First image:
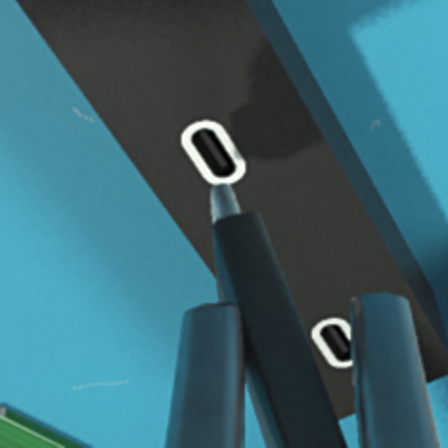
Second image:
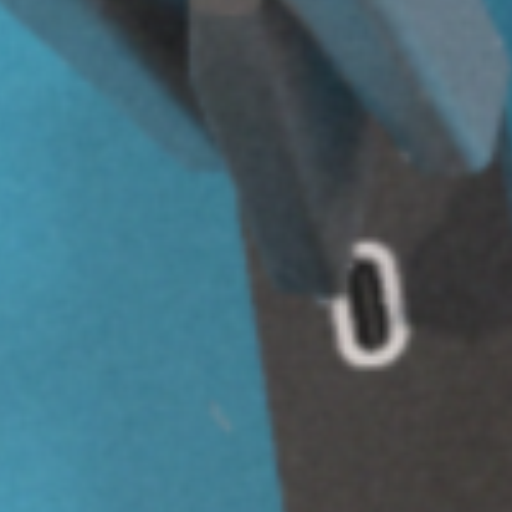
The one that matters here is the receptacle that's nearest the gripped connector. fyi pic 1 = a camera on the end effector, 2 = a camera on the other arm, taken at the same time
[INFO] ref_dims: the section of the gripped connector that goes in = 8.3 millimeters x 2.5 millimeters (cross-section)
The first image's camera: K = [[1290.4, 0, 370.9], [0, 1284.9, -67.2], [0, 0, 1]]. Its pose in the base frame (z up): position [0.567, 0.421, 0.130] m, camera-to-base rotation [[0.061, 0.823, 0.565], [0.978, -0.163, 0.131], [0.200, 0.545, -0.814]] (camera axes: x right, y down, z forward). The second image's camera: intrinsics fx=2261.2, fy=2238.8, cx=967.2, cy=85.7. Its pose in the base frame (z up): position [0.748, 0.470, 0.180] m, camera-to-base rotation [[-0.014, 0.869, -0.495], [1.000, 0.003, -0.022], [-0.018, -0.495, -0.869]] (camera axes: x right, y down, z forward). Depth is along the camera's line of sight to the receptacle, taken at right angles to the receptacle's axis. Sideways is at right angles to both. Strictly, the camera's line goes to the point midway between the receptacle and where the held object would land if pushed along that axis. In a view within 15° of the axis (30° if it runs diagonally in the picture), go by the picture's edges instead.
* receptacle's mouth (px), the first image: [213, 153]
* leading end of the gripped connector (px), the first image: [221, 207]
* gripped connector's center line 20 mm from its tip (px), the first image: [269, 345]
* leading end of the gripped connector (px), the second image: [338, 255]
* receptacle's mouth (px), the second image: [367, 304]
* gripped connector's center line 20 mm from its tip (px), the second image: [301, 140]
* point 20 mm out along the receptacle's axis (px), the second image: [298, 191]
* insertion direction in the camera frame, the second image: [0.02, 0.50, 0.87]
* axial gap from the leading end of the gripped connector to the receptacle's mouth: 9 mm
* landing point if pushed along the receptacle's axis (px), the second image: [367, 304]
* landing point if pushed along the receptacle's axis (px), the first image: [213, 153]
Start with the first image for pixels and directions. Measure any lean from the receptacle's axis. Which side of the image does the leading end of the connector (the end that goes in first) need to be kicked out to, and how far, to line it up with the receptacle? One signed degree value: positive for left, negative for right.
-8°
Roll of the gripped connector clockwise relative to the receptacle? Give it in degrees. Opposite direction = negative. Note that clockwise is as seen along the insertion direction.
21
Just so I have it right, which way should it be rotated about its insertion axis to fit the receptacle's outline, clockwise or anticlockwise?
Anticlockwise
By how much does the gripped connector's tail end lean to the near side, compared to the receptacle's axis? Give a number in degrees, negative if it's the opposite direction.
-1
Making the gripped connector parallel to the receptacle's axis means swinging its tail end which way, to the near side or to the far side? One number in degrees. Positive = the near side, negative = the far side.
1
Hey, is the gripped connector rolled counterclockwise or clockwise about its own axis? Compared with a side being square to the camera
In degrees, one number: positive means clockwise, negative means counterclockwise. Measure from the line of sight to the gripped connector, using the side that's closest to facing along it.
10
